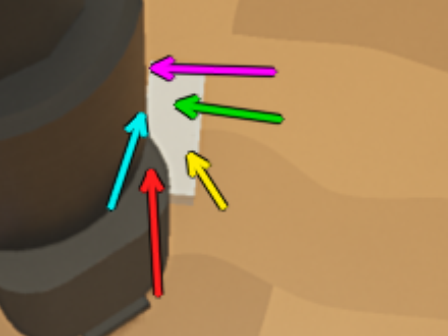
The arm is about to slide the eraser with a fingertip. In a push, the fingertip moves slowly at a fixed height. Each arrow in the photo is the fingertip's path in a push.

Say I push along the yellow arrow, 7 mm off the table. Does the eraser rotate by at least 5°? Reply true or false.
true
